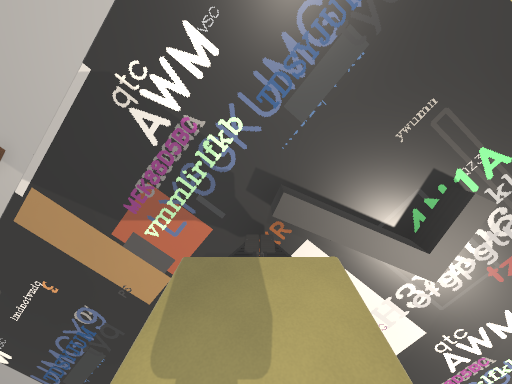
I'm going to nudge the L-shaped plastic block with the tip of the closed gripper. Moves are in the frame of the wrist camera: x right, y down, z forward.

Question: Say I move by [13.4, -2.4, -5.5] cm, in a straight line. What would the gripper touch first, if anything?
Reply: The L-shaped plastic block
